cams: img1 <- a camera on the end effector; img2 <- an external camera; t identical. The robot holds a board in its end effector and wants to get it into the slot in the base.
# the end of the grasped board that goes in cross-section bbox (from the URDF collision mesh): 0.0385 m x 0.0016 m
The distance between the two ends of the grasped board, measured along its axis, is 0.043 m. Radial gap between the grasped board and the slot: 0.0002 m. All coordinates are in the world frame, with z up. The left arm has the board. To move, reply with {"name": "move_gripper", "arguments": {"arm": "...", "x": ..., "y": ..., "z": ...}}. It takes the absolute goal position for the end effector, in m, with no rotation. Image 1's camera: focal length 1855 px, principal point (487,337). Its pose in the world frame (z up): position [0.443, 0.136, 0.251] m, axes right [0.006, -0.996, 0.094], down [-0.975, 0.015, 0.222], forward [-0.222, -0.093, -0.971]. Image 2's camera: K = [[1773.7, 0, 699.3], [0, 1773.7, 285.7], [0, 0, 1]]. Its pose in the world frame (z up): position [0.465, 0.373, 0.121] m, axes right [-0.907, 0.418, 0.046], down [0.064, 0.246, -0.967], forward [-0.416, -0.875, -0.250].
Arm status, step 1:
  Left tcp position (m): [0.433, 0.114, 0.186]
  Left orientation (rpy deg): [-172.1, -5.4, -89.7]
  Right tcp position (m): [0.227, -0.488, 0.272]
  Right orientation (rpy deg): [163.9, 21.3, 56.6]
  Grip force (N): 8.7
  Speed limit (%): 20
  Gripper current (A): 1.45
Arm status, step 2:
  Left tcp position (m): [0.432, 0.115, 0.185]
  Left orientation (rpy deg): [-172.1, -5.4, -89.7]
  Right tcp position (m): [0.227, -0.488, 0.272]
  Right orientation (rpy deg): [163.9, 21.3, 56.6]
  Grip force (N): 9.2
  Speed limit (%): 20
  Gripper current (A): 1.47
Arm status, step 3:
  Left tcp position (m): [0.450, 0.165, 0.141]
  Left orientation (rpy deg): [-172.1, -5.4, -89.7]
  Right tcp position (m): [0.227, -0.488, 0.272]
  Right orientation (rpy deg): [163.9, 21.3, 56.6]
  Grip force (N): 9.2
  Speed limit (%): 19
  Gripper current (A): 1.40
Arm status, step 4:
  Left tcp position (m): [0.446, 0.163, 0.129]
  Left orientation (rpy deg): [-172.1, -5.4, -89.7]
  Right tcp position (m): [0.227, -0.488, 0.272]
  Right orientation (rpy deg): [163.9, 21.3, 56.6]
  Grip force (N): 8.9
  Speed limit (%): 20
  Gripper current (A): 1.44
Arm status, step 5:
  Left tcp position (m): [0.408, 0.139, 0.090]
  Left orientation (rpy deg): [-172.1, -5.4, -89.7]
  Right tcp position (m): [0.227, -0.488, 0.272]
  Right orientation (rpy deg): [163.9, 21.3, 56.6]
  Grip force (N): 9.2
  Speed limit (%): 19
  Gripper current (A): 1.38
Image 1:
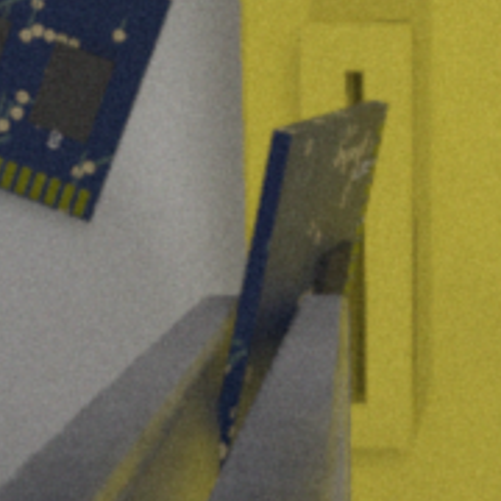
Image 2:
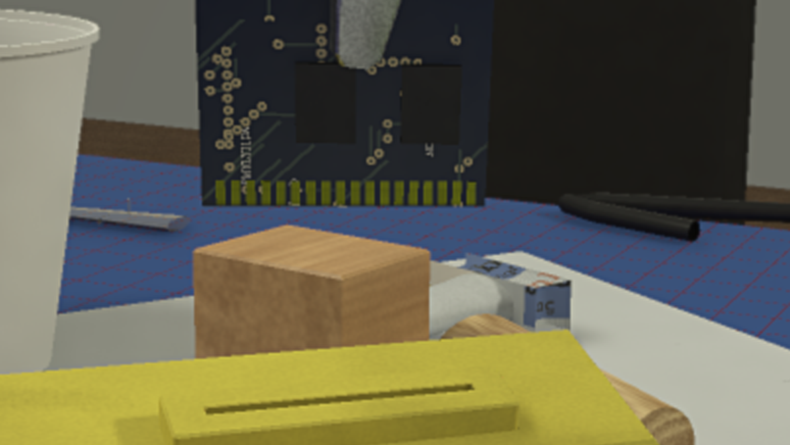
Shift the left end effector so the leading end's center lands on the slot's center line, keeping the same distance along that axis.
{"name": "move_gripper", "arguments": {"arm": "left", "x": 0.408, "y": 0.142, "z": 0.089}}
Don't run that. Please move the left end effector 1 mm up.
{"name": "move_gripper", "arguments": {"arm": "left", "x": 0.408, "y": 0.139, "z": 0.091}}
